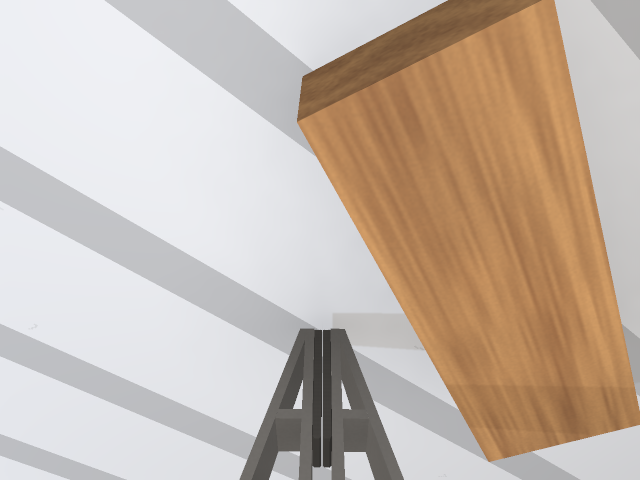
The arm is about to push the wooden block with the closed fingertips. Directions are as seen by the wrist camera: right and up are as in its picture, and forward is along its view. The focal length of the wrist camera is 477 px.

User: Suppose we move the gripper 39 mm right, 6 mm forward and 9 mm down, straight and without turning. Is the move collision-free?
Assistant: No

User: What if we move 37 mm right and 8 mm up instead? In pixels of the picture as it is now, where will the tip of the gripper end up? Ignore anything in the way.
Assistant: (456, 317)
